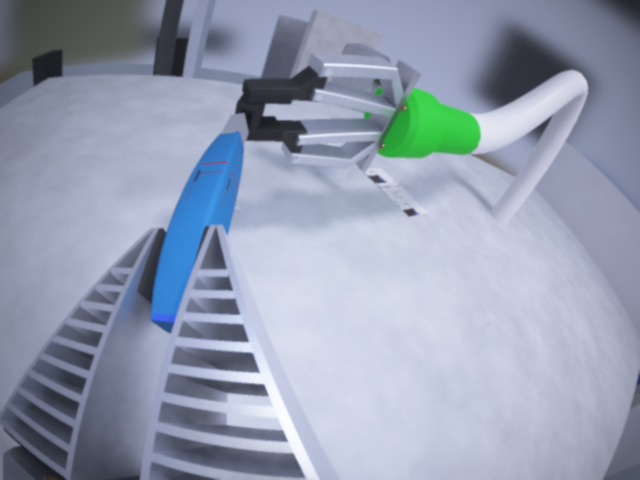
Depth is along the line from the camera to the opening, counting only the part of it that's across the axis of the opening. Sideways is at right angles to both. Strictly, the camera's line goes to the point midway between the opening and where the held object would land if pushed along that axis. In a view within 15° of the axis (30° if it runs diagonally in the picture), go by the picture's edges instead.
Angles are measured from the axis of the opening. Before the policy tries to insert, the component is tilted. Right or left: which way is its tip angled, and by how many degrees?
Left, 3 degrees
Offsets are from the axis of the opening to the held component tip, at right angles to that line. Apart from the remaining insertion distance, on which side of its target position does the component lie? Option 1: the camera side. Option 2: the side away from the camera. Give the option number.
1
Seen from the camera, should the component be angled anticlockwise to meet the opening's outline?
No
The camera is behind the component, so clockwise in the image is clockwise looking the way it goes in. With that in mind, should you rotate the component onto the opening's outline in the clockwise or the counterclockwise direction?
Rotate it in the clockwise direction.
